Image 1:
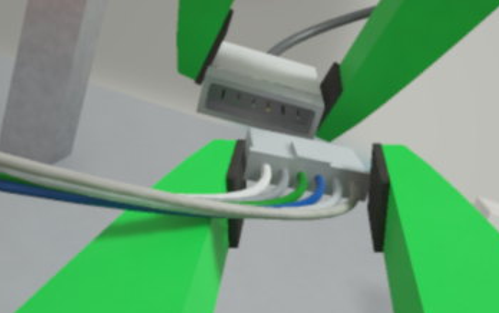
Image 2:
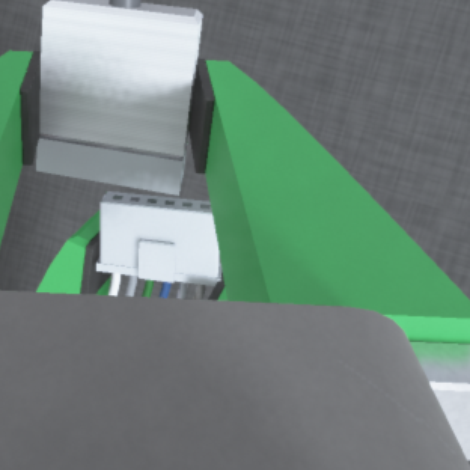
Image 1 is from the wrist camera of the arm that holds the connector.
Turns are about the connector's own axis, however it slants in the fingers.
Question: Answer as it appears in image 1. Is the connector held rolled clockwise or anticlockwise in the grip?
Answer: Clockwise
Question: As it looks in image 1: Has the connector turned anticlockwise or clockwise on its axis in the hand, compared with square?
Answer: Clockwise
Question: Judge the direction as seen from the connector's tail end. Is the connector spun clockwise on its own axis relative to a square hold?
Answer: Yes
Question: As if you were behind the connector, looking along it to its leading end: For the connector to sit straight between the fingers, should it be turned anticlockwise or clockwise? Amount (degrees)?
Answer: Anticlockwise, 14.1°
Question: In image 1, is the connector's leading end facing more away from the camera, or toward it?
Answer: Away
